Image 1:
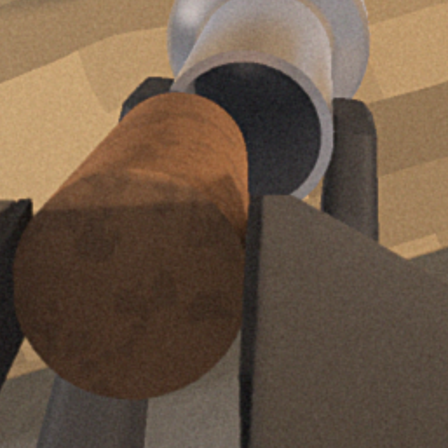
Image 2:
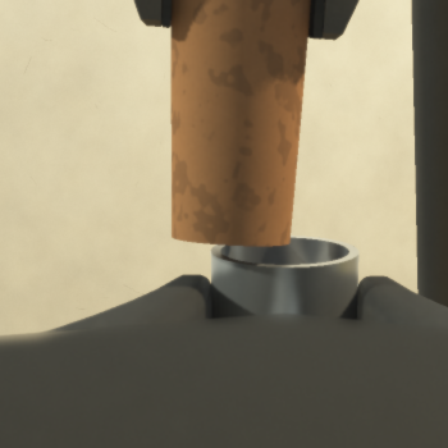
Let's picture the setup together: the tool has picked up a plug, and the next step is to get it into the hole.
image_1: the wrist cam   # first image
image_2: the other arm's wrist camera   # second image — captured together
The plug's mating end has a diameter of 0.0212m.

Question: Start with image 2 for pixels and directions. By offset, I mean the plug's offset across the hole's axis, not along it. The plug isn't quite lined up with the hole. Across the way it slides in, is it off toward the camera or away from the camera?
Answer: toward
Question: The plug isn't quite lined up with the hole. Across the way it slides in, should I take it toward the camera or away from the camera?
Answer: away
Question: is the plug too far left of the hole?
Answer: yes
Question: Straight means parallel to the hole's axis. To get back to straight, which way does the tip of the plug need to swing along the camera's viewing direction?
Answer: Away from the camera
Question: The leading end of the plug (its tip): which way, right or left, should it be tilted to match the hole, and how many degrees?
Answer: Right, 3°
